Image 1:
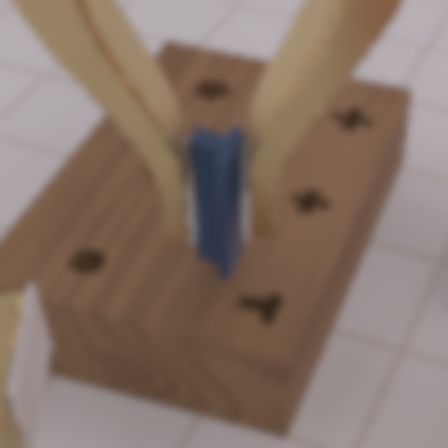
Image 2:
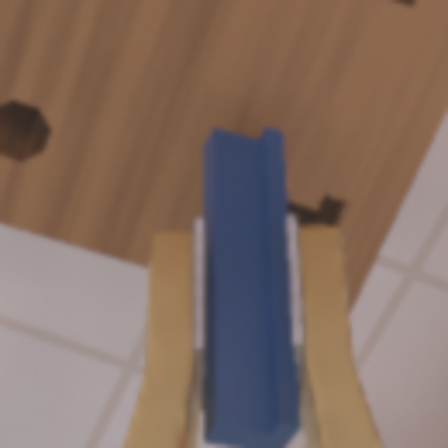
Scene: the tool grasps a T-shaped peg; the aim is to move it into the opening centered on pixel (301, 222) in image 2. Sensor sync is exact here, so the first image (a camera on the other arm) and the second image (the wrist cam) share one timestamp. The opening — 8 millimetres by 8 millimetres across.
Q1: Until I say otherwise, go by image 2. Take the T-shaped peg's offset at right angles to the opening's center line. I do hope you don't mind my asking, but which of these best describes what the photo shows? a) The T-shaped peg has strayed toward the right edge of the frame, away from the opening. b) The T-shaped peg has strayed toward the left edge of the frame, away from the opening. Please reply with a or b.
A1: b
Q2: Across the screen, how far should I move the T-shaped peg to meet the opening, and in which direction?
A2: 6 mm to the right
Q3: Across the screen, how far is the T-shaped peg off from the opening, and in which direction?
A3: 6 mm to the left
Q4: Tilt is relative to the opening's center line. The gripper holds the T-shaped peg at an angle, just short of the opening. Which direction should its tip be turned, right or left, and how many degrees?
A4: Left, 2 degrees
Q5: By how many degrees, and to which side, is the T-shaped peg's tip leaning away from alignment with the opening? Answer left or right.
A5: 2 degrees, right
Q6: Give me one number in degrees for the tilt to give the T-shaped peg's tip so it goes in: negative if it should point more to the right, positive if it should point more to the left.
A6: +2°
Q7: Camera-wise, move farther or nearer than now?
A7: Farther
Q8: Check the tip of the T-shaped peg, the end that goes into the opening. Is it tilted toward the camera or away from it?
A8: Toward the camera
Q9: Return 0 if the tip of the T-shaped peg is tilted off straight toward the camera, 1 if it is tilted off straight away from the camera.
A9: 0
